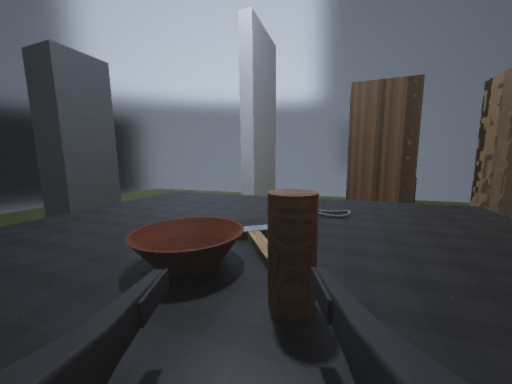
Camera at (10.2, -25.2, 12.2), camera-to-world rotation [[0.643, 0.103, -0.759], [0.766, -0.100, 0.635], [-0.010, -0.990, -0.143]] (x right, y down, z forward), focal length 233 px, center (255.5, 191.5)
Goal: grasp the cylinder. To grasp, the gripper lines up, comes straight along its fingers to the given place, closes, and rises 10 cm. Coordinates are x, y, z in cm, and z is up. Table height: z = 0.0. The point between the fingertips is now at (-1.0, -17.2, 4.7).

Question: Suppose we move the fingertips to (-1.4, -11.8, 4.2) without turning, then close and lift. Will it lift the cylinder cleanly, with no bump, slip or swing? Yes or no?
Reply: Yes
